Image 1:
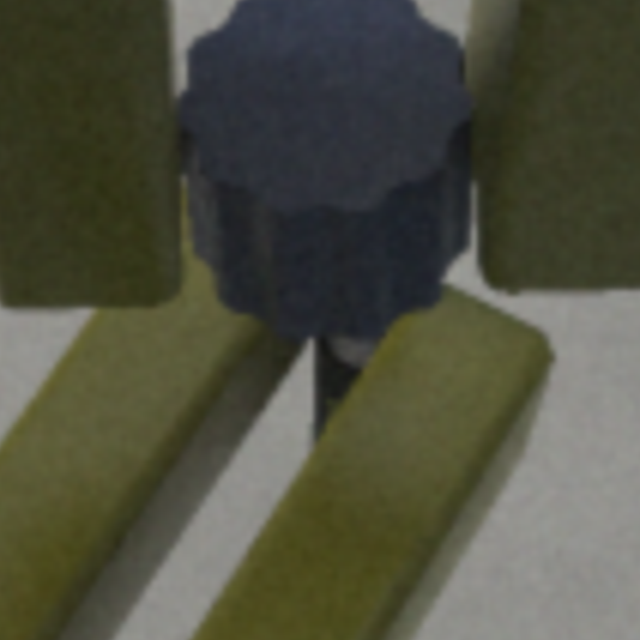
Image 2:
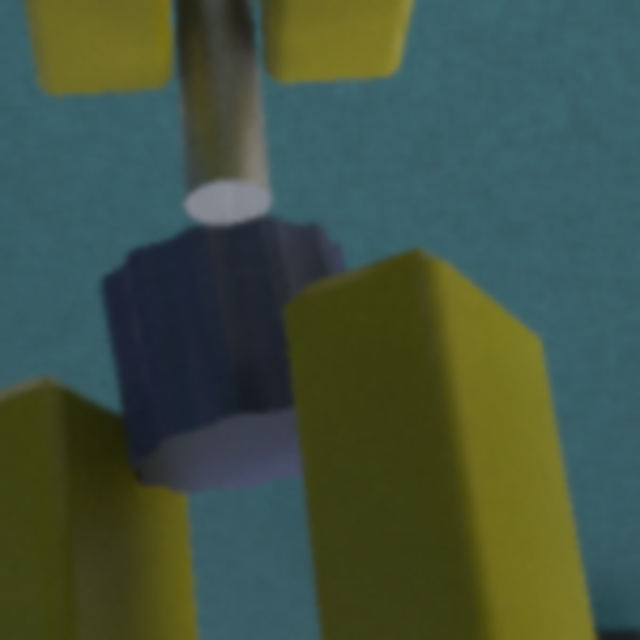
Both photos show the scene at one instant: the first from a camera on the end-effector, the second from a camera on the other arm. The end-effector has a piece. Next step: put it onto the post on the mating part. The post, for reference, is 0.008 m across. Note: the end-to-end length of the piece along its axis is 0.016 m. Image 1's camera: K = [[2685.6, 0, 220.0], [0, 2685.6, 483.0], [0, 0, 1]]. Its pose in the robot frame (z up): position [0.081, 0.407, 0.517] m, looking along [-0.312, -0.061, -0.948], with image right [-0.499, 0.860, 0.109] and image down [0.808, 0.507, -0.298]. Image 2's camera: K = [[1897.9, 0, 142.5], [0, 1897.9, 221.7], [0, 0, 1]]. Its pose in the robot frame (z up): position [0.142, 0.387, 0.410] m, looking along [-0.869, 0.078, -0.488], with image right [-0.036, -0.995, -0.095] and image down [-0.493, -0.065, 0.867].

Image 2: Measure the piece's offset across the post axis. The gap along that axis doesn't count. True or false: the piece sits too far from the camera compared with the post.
False
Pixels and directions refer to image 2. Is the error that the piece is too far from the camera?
No
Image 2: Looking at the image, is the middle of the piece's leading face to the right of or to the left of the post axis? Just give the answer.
Left
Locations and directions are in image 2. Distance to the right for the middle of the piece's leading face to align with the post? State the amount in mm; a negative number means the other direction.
+1.2
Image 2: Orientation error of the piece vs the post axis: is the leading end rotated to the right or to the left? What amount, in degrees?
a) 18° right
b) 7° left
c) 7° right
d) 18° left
b
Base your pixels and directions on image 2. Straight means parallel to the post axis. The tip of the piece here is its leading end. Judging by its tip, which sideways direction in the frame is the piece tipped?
Left
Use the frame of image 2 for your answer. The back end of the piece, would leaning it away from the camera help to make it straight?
No
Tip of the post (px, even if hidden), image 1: [379, 180]
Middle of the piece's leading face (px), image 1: [330, 227]
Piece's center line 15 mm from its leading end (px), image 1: [323, 103]
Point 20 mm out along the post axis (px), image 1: [389, 56]
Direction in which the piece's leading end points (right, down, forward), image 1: [0.07, 0.49, 0.87]
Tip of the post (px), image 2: [228, 203]
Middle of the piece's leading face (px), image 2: [219, 270]
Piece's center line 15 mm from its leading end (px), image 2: [253, 437]
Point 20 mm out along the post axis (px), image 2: [243, 396]
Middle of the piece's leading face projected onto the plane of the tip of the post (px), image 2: [210, 137]
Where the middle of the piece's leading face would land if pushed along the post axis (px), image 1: [327, 303]
